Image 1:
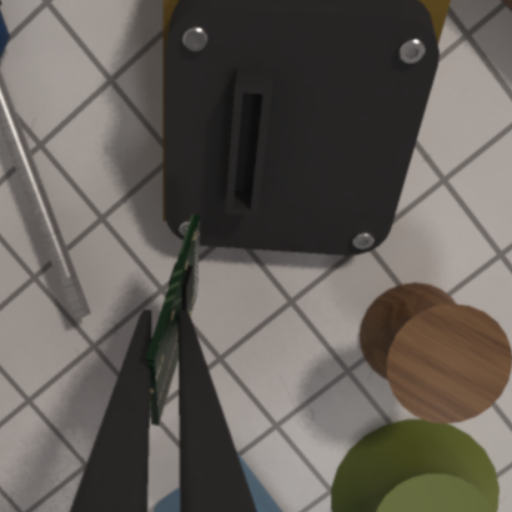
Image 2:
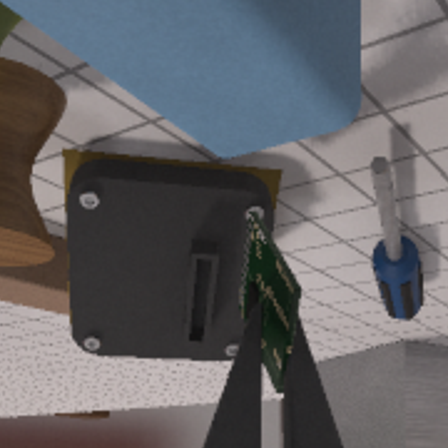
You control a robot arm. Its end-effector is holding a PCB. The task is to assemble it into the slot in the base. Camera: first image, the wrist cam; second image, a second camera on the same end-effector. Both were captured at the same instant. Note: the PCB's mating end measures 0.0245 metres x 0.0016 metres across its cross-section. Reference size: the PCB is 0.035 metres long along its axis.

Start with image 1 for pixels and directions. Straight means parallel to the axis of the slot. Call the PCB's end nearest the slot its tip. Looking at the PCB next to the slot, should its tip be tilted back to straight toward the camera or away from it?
Its tip should be tilted back away from the camera.
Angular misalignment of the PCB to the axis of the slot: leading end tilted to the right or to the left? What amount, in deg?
9° right
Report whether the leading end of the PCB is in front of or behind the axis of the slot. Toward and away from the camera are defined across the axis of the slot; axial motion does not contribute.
behind
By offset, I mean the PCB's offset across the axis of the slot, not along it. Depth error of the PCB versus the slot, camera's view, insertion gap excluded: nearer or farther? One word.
farther
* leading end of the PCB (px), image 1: [195, 255]
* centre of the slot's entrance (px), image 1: [247, 155]
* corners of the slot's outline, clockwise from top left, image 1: [242, 92], [263, 94], [250, 209], [233, 208]
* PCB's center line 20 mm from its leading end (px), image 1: [171, 331]
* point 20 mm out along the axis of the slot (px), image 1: [243, 221]
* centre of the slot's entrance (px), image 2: [200, 302]
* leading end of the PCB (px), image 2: [246, 260]
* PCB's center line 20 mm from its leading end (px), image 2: [269, 305]
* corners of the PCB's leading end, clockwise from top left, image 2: [249, 210], [256, 210], [244, 305], [238, 305]
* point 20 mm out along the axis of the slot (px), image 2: [202, 355]
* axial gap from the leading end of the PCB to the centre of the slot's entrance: 0.81 cm
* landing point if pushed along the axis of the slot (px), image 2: [244, 240]
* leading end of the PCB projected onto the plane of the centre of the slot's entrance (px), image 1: [198, 229]
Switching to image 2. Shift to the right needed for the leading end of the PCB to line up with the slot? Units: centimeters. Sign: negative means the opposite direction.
-1.20
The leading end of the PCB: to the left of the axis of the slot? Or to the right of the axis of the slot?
right
